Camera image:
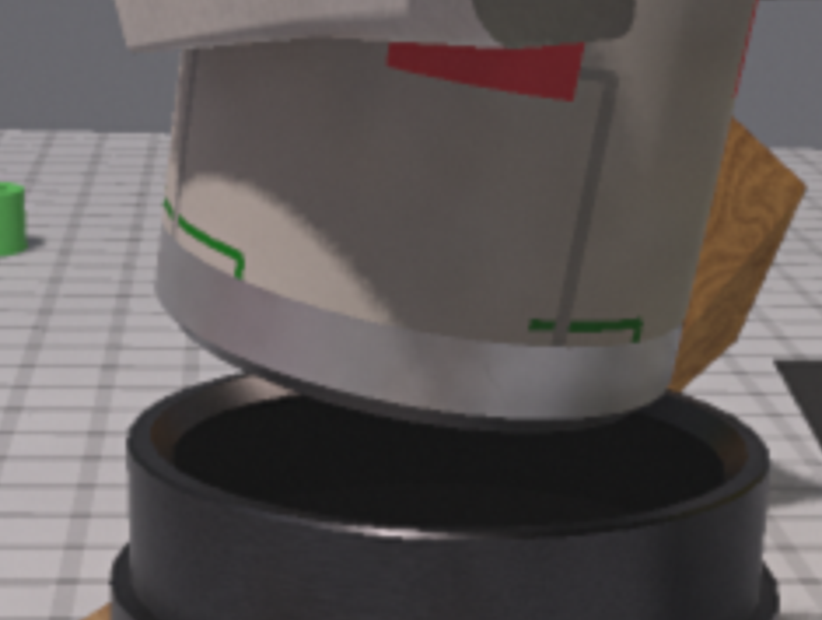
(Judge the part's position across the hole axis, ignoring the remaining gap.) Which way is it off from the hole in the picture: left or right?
Left
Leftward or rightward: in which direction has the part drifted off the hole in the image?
Leftward
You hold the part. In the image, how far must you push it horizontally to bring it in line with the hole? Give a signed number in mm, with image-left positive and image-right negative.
-3.8 mm
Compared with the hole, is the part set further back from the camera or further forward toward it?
Further back
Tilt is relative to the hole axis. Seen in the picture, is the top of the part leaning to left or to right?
right
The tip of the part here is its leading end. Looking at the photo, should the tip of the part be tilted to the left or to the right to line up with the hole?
To the right.
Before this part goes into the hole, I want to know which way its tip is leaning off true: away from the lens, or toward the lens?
Away from the lens
